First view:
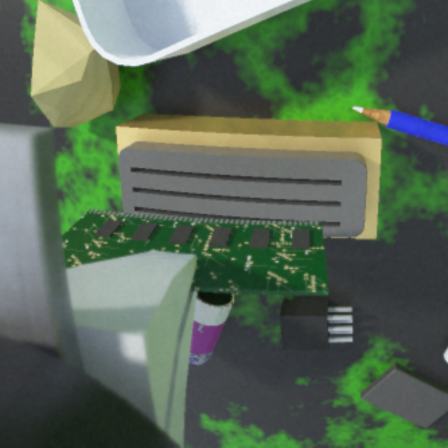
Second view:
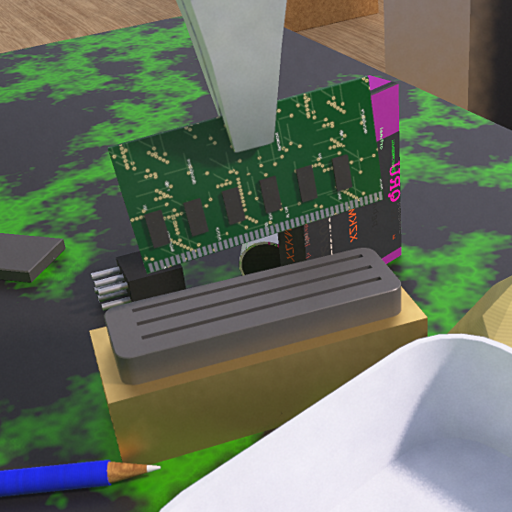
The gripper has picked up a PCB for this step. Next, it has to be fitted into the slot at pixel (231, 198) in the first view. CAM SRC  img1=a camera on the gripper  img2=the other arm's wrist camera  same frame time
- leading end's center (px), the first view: (200, 219)
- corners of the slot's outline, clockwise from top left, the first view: (135, 187), (337, 201), (336, 206), (135, 192)
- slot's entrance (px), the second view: (258, 294)
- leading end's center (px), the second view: (269, 234)
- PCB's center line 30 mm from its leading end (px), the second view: (253, 163)
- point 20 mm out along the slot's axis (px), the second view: (253, 249)
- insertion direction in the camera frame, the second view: [0.04, 0.85, 0.53]
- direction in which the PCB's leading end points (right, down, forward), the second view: [0.12, 0.82, 0.56]
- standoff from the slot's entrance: 24.8 mm
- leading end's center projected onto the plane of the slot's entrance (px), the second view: (275, 290)
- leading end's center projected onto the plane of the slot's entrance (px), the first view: (217, 196)
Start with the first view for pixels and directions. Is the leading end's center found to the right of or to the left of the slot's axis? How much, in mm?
left, 6.4 mm
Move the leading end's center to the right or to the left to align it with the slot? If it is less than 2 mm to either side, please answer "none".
right
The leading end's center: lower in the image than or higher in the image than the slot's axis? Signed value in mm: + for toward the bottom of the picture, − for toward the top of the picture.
-0.4
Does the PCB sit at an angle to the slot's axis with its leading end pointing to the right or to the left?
left
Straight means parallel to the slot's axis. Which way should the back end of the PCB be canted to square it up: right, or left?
It should be canted left.
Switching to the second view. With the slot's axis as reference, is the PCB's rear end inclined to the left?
yes
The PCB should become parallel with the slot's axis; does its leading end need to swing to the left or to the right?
left
